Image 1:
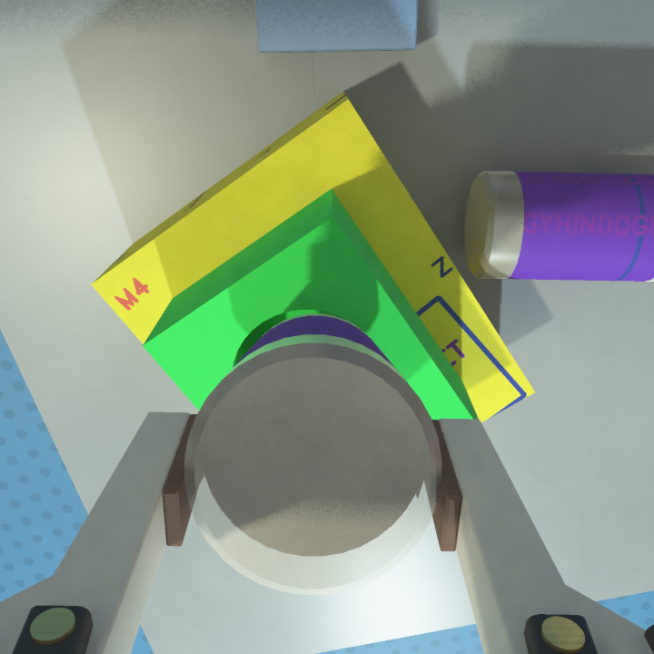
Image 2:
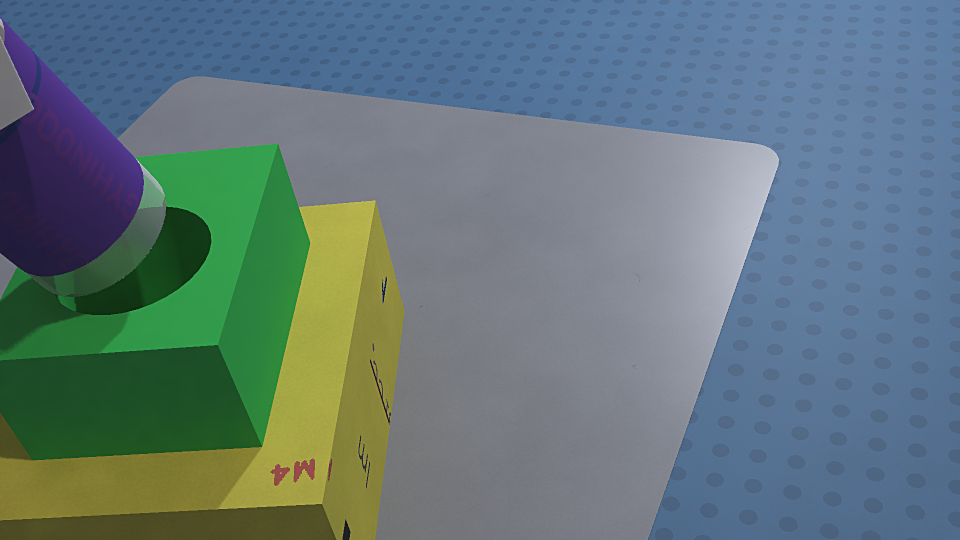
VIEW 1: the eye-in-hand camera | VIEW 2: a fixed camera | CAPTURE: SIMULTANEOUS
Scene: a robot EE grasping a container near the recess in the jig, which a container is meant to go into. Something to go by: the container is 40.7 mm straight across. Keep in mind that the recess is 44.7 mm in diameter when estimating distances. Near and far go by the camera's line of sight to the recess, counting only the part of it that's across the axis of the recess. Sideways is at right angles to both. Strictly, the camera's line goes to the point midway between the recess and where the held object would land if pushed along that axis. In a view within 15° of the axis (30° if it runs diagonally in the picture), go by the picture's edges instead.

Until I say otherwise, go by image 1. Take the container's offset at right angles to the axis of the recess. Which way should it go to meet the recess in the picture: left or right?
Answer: Left
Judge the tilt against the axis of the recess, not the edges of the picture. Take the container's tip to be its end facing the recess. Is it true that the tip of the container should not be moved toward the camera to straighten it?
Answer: No
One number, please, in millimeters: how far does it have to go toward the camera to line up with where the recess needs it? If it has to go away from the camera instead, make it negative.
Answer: -3.4 mm
